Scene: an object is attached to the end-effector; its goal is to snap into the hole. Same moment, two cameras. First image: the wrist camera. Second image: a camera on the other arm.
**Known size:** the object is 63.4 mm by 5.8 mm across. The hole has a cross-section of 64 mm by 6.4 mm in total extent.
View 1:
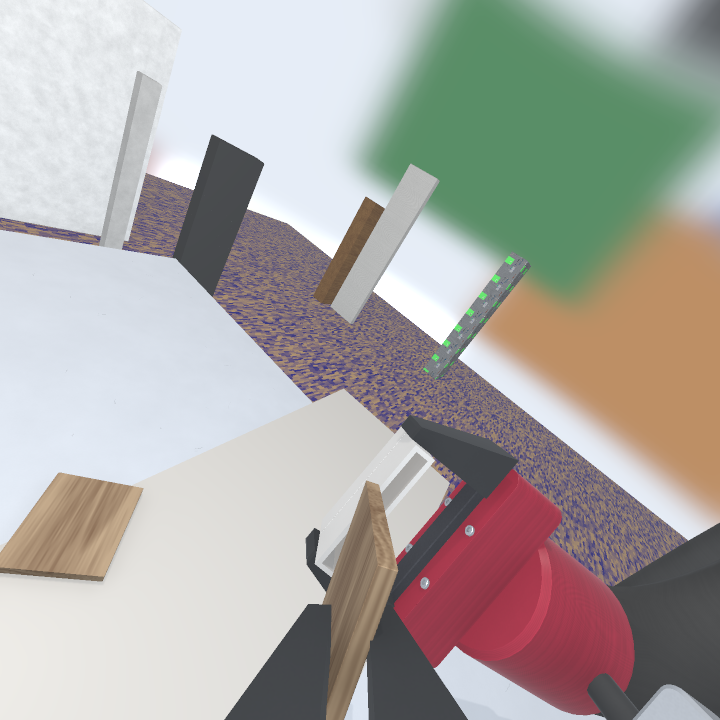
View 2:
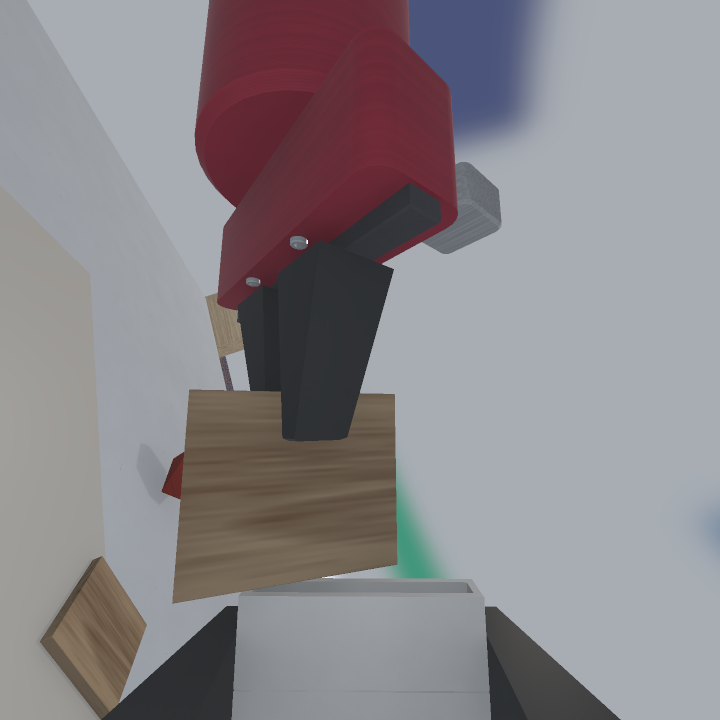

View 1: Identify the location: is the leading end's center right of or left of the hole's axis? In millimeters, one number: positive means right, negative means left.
-12.4
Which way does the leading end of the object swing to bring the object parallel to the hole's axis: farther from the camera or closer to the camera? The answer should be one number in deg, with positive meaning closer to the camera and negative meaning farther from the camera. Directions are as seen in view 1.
-1
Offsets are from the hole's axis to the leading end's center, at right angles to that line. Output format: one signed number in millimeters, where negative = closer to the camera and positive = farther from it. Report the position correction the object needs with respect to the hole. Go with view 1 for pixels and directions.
-14.7
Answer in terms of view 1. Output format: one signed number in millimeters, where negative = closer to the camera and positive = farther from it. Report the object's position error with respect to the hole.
14.7
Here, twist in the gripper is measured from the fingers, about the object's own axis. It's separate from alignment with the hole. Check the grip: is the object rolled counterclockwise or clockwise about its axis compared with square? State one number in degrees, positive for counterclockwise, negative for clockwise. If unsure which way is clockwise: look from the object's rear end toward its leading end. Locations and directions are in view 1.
-18
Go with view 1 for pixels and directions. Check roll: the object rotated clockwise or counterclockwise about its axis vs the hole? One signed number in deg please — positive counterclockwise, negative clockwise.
21
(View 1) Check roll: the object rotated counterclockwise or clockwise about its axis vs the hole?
Counterclockwise
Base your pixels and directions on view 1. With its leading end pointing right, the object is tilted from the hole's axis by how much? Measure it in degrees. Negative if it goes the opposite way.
-1
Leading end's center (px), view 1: (348, 551)
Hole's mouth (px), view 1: (374, 512)
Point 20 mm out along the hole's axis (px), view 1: (378, 538)
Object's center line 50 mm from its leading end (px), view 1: (348, 662)
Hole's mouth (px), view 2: (361, 586)
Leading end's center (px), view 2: (295, 577)
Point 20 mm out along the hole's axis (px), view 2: (361, 514)
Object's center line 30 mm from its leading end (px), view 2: (298, 471)
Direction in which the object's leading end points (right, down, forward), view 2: [0.00, 0.99, -0.16]
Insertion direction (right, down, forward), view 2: [0.00, 0.99, -0.17]
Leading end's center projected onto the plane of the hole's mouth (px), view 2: (295, 588)
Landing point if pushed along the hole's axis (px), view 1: (348, 547)
